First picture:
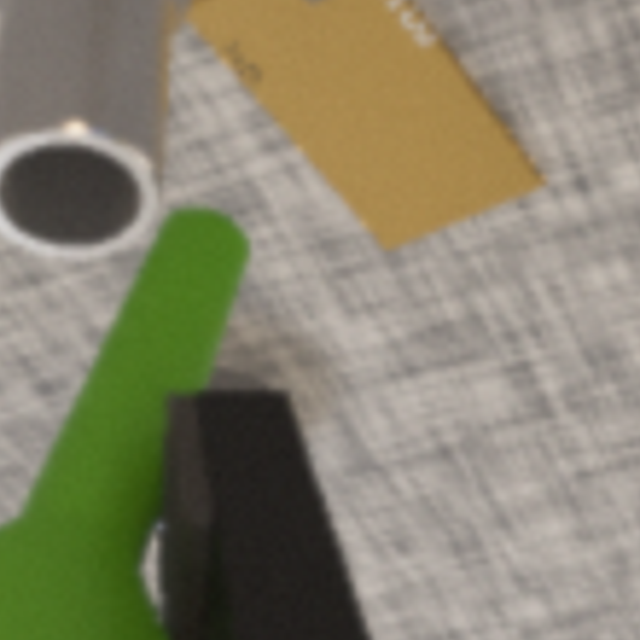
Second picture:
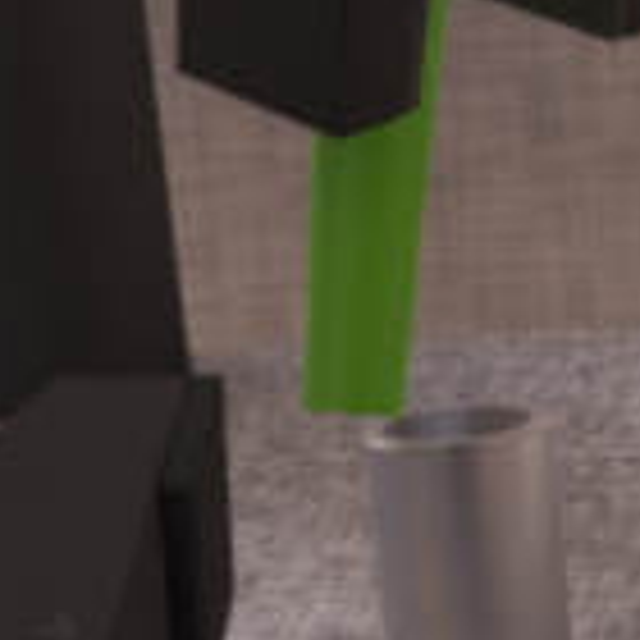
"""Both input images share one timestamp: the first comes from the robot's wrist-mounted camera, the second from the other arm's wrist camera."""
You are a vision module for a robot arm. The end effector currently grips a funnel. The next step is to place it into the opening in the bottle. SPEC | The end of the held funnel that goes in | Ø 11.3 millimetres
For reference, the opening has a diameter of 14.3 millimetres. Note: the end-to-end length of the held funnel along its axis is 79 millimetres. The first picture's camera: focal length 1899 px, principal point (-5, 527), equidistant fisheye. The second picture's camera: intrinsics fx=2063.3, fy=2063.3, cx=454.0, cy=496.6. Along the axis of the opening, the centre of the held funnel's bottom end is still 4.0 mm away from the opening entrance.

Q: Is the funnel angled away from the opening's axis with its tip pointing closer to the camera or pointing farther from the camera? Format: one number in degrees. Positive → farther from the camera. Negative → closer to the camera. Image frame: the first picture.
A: 1

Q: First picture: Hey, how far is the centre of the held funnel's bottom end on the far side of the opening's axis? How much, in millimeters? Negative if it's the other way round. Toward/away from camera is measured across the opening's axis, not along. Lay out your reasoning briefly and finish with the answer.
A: The first picture: tip at (204, 241), opening at (68, 196)
The second picture: tip at (351, 412), opening at (456, 422)
Let g be the gap along the axis, d the offset away from the first picture's camera, and s the offset to the right in the first picture
s ≈ 13.3 mm
In the first picture it looks 2.8 mm out along the axis: 0.71 g + 0.71 d - 0.04 s = 2.8
In the second picture it looks 1.8 mm out along the axis: 0.98 g + 0.14 d - 0.17 s = 1.8
Solving: g = 4.1 mm, d = 0.6 mm
Answer: 0.6

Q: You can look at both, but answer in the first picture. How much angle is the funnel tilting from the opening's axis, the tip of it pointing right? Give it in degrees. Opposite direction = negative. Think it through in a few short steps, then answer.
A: Tip at (204, 241)
30 mm back along its center line: (108, 475)
If it were straight, that would be at (193, 495)
The difference has a component of 87.1 px left
At about 11.74 px/mm, that's 87.1 / 11.74 = 7.4 mm
Its rear end leans asin(7.4 / 30) = 14° that way, so its tip points right
Answer: 14

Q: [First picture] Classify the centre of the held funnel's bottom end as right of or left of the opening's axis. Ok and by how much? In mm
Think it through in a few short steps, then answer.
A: Tip at (204, 241), opening at (68, 196)
Gap along the axis ≈ 4.0 mm
Pushed straight in, it lands at (206, 212)
Its miss has a component of 138.5 px right
Scale that way ≈ 10.39 px/mm
Offset = 138.5 / 10.39 = 13.3 mm
Answer: 13.3 mm right
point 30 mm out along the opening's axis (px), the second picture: (424, 98)
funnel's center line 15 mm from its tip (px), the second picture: (364, 243)
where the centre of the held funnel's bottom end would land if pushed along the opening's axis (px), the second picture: (356, 456)
